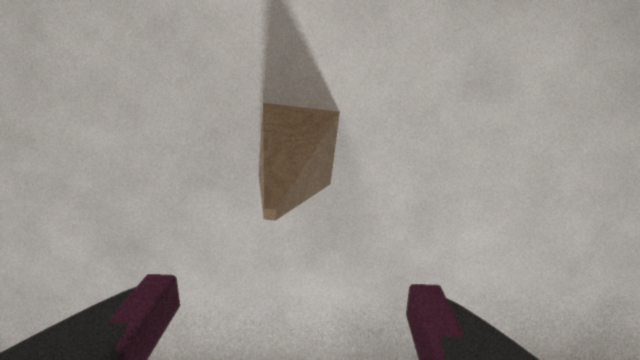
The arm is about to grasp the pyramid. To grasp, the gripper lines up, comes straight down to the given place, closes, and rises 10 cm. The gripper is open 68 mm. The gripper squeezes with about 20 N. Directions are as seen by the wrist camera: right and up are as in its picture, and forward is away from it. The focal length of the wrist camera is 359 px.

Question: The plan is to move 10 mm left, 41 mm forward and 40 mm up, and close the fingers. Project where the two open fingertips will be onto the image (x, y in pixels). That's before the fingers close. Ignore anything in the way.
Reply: (193, 163) and (358, 168)

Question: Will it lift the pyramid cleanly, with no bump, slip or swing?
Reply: Yes
